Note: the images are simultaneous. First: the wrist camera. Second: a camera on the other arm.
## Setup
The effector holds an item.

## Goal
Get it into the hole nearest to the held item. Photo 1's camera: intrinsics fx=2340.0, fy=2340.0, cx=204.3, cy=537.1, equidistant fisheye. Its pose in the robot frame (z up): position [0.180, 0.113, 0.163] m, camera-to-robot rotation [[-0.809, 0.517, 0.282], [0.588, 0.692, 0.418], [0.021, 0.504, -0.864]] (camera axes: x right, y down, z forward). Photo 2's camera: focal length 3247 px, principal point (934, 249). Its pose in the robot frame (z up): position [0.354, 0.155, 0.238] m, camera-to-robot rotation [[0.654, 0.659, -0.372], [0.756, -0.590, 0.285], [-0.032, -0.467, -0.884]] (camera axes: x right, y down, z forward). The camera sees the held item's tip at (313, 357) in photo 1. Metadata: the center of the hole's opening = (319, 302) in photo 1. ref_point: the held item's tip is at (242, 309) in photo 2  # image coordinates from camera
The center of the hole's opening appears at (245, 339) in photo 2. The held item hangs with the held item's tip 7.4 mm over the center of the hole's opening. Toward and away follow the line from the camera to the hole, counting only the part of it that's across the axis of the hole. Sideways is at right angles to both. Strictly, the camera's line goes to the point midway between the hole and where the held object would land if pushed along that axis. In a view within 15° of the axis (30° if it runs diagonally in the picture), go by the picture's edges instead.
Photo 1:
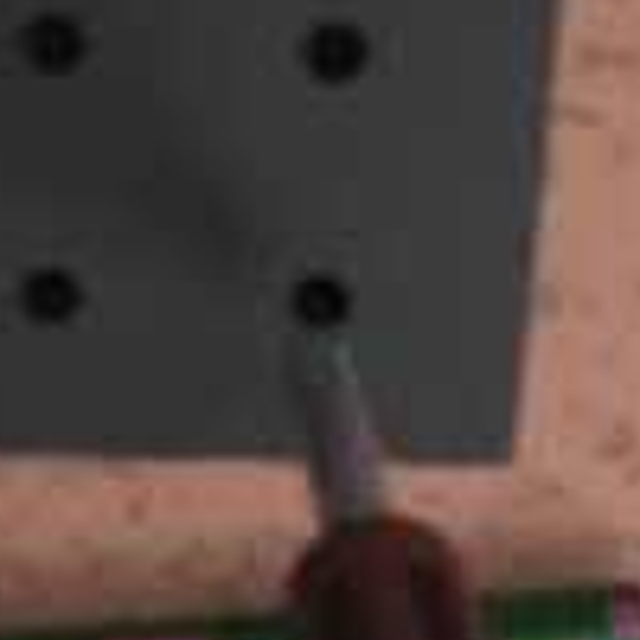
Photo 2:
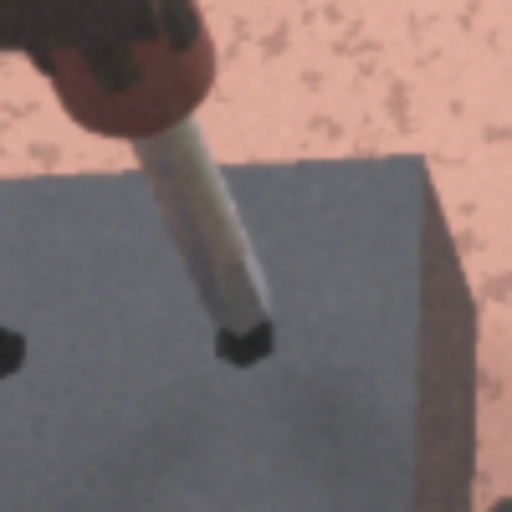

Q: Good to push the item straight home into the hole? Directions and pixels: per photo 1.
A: No. Tilt the item's rear end 3° left, pivoting on its tip. Roll it 2° clockwise, as seen from its rear end. Move the item 1 mm right and 1 mm toward the camera. Then slide it straight in.
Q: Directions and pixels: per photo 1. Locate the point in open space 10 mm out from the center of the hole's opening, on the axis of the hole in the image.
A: (328, 355)
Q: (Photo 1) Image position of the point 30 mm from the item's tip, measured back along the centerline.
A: (364, 549)
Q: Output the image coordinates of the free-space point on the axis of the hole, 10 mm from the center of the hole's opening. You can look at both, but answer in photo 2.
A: (218, 286)
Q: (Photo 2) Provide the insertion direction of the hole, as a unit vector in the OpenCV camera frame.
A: [0.03, 0.47, 0.88]
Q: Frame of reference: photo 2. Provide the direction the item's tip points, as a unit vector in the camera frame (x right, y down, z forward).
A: [0.04, 0.51, 0.86]
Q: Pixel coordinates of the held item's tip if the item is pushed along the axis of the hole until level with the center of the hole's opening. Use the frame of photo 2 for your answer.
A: (261, 348)
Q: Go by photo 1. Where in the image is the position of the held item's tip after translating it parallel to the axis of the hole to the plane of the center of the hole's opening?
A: (307, 318)
